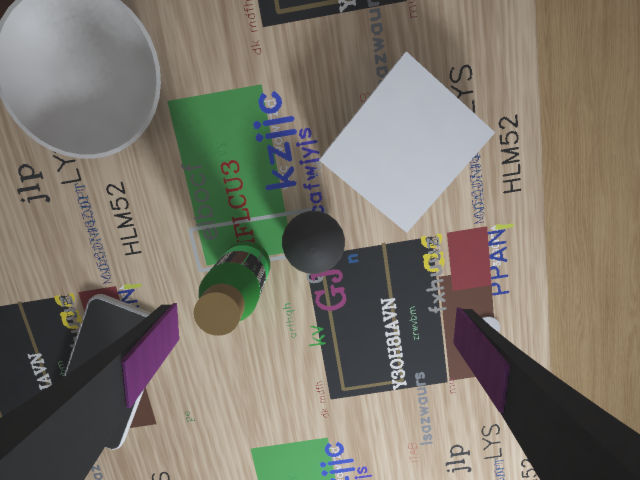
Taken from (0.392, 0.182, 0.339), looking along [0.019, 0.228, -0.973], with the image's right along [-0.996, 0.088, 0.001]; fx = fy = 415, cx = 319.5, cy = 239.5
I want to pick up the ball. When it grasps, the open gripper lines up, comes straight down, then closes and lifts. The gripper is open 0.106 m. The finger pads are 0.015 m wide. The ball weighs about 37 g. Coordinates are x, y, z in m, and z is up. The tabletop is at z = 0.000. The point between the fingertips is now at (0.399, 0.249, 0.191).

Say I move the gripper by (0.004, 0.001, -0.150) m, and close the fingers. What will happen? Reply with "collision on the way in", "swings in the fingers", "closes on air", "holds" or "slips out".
slips out

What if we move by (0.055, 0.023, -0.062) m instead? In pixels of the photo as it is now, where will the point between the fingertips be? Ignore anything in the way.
(220, 322)

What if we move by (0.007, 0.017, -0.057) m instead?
(307, 309)

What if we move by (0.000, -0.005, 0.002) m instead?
(315, 311)

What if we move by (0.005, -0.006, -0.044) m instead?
(306, 274)

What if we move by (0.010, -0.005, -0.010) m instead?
(290, 303)

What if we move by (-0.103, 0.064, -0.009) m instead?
(565, 430)

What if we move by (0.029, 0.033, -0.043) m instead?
(266, 351)

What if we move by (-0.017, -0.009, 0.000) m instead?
(359, 297)
